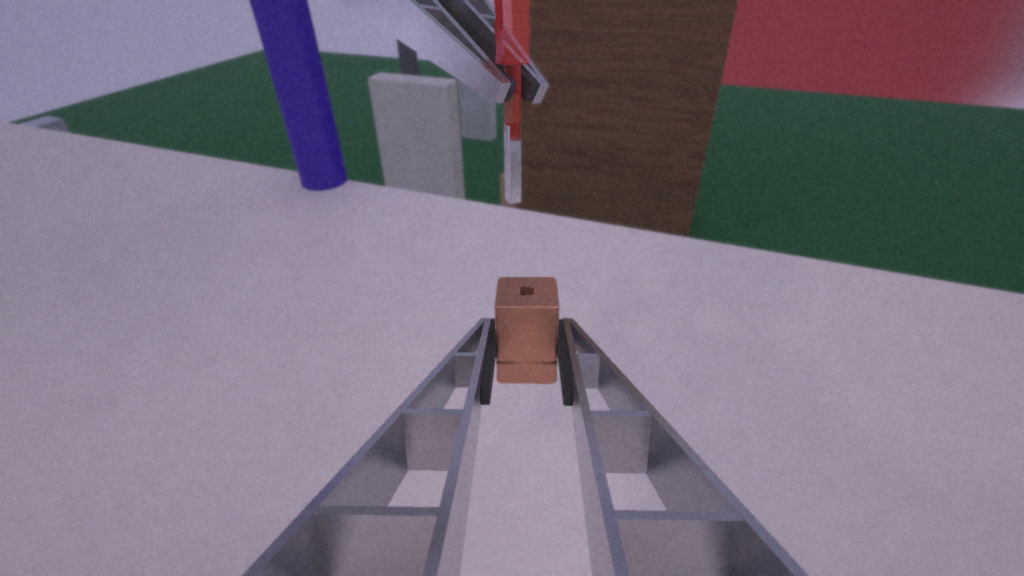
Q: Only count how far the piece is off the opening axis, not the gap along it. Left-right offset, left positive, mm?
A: 3 mm
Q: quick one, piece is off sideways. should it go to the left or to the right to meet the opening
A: to the right
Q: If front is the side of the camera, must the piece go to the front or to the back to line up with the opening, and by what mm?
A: To the front, 1 mm.
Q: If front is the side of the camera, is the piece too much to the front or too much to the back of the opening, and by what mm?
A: Too much to the back, 1 mm.
